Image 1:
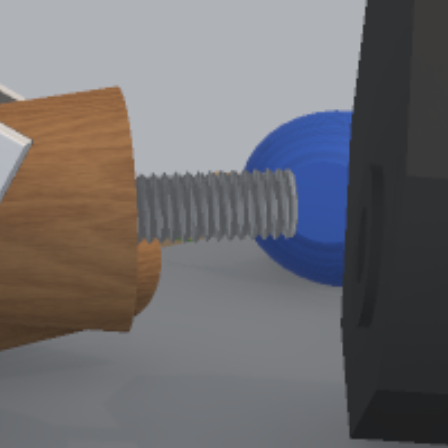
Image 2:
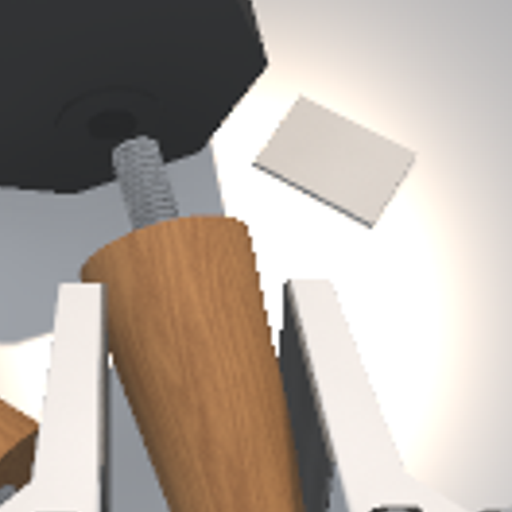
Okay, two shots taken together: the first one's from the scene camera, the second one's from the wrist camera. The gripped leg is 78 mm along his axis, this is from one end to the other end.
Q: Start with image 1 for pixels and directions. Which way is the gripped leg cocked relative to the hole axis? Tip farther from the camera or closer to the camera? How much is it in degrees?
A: farther, 7 degrees
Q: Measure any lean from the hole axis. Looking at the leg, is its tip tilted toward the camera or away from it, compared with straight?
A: away
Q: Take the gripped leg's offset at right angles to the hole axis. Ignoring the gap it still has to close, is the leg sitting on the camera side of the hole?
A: Yes
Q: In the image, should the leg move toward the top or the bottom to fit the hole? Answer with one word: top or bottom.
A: bottom
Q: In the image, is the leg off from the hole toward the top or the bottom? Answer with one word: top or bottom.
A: top
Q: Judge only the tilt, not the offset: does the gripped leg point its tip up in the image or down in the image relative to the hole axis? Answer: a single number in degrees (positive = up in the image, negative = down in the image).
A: 6
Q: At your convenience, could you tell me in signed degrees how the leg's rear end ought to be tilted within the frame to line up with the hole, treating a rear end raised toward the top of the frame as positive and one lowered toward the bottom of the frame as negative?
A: +6°
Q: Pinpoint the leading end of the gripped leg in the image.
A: [291, 203]
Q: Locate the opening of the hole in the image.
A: [361, 245]
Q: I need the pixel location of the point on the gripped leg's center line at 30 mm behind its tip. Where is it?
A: [76, 211]
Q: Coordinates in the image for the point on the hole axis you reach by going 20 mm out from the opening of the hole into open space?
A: [219, 234]
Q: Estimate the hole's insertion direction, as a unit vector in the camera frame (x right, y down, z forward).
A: [1.00, 0.07, 0.04]
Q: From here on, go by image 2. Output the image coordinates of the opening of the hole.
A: [111, 125]
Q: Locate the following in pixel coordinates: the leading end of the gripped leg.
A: [134, 149]
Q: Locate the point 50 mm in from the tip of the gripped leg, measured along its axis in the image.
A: [204, 388]
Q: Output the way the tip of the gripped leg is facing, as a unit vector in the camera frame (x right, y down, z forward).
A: [-0.24, -0.86, 0.45]
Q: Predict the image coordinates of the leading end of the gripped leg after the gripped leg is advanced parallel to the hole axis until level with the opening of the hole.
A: [127, 108]
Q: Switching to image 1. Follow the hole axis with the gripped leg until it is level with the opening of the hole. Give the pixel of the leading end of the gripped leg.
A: [367, 208]
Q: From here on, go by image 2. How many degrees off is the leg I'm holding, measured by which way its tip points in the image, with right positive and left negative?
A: -7°
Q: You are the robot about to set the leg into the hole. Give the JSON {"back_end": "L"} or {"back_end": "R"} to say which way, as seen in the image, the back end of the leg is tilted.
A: {"back_end": "R"}
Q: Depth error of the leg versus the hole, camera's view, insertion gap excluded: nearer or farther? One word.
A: nearer
